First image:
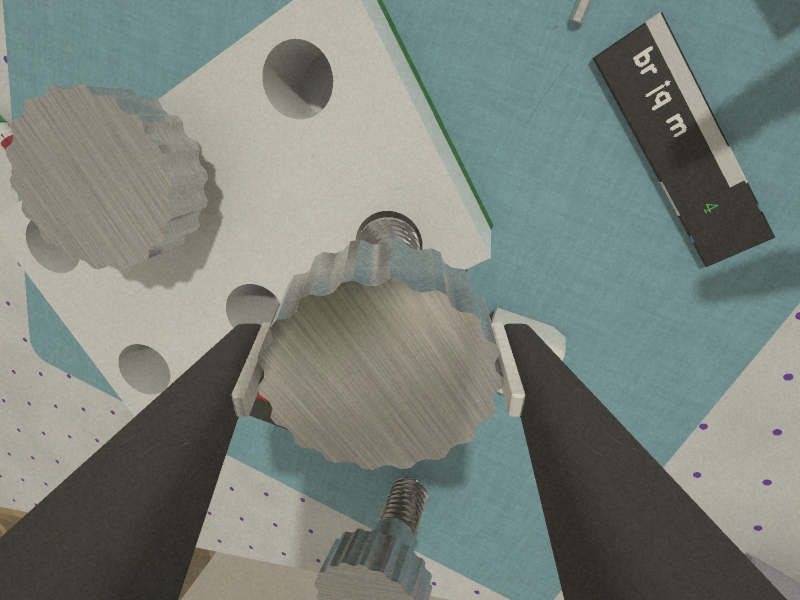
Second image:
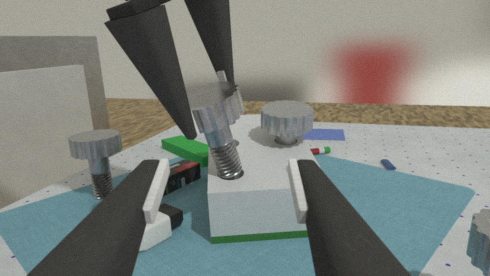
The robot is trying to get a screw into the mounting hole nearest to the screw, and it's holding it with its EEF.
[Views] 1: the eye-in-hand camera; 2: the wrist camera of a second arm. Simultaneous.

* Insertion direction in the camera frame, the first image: [0.17, -0.34, 0.93]
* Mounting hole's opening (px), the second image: [230, 173]
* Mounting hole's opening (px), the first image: [388, 244]
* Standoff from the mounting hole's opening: 2 mm
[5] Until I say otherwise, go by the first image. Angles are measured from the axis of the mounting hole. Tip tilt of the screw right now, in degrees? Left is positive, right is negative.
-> +9°
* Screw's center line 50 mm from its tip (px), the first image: [382, 340]
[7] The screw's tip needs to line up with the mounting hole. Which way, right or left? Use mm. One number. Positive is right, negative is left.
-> 0
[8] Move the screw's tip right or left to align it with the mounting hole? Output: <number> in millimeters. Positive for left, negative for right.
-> 0
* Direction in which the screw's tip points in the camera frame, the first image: [0.00, -0.51, 0.86]
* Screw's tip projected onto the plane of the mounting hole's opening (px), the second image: [230, 173]
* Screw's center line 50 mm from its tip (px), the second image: [211, 114]
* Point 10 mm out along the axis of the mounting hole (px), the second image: [230, 161]
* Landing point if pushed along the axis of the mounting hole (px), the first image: [389, 244]
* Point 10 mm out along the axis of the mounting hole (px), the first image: [382, 253]
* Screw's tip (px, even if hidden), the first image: [388, 245]
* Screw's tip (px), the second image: [230, 170]
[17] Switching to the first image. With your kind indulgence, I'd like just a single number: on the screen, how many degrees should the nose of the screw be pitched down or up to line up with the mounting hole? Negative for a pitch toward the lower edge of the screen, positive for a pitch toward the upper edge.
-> -11°
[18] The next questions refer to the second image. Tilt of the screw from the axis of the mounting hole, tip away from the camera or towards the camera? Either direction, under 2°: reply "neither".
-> Away
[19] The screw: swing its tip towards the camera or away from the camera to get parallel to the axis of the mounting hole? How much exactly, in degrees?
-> Towards, 4°
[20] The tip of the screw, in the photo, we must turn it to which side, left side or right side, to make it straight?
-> left
